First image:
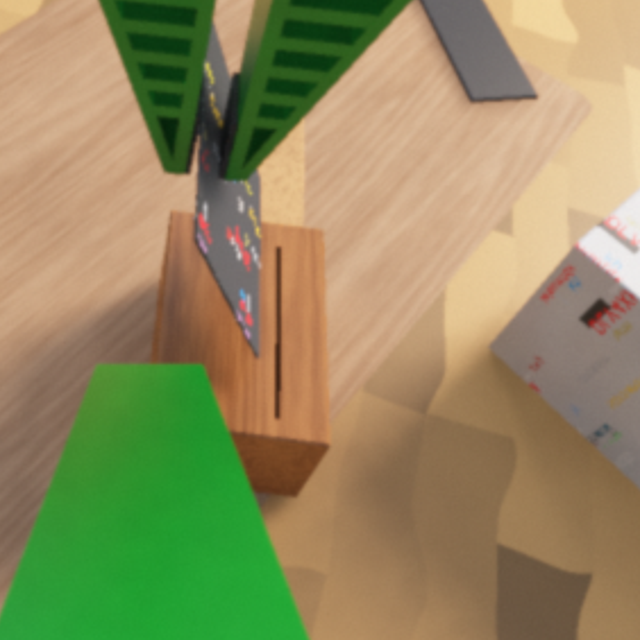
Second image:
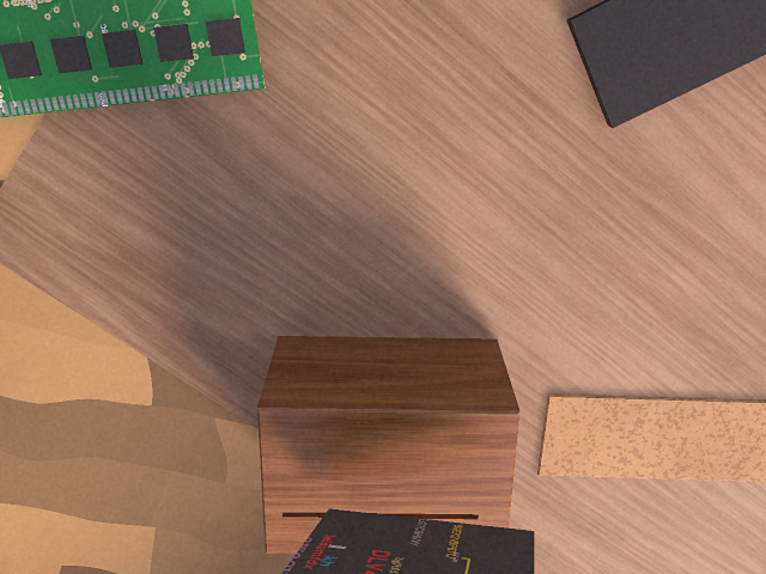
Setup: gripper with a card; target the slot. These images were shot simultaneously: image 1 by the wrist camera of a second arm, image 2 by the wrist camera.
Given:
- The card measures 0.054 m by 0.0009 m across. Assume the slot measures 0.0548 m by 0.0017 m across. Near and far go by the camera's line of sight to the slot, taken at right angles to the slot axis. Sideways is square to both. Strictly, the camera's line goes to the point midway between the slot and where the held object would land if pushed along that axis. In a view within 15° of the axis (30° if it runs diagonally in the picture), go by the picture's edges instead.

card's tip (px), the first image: (258, 264)
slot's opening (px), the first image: (278, 326)
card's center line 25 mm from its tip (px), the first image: (246, 231)
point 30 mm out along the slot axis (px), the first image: (300, 272)
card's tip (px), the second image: (429, 520)
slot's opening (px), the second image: (380, 515)
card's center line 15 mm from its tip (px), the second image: (420, 544)
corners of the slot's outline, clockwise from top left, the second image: (284, 512), (476, 514), (475, 519), (284, 517)
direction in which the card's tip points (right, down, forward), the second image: [0.20, -0.08, 0.98]
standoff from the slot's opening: 11.4 mm
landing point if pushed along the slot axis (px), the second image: (426, 493)
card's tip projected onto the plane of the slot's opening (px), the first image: (252, 284)
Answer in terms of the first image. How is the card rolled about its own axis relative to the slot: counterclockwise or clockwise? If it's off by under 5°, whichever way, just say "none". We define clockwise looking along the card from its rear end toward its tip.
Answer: none
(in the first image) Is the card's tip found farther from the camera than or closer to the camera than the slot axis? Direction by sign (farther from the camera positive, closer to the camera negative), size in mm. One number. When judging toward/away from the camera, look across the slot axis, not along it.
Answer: 9.9
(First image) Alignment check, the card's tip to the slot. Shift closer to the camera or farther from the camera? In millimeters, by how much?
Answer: 9.9 mm closer
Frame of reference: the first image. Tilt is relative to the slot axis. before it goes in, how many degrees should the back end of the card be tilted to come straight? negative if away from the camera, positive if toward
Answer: -17°
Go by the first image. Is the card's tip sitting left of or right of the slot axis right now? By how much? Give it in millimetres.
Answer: 11.2 mm left
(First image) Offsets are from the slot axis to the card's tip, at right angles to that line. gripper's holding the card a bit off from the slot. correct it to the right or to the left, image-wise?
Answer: to the right
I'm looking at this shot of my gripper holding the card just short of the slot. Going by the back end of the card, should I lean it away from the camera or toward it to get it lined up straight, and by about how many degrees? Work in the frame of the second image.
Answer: Away from the camera, 18°
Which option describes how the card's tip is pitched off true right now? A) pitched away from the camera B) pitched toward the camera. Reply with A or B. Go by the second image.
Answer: A
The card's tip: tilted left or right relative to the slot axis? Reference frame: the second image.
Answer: right
